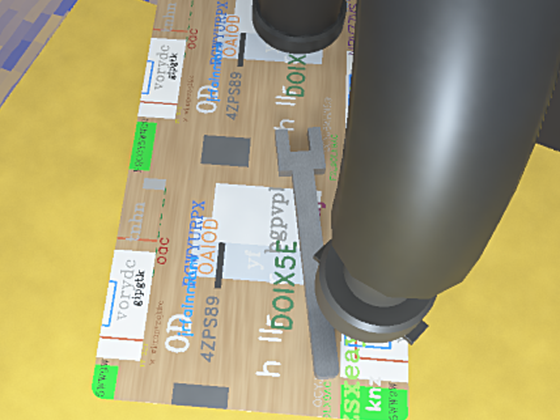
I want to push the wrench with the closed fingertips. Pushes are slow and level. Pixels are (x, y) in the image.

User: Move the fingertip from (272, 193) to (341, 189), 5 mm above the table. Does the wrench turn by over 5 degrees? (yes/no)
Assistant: yes
